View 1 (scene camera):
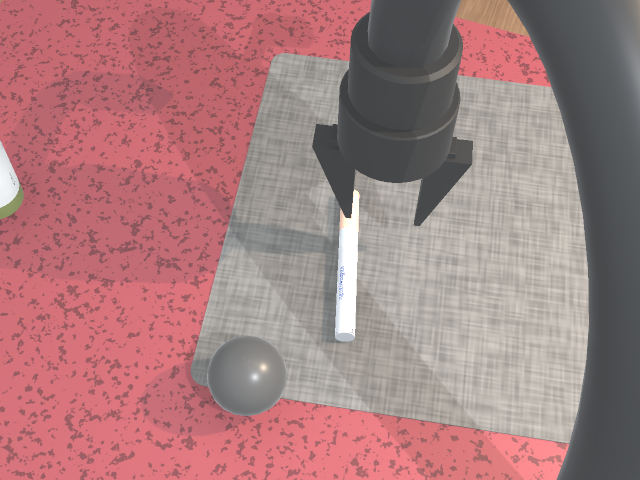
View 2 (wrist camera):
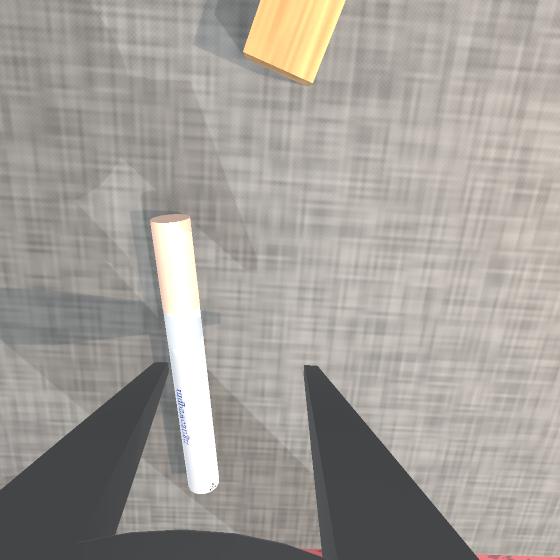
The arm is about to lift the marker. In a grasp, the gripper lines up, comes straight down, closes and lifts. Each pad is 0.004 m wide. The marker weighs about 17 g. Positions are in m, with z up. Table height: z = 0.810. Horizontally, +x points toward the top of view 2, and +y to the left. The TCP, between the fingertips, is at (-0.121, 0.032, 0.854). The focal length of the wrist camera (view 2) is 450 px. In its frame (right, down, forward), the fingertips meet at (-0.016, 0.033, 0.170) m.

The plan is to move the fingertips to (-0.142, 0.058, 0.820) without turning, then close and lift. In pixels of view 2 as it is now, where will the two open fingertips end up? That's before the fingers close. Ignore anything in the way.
(133, 366) and (243, 368)

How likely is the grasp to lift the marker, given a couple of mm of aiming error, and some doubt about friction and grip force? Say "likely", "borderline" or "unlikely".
borderline
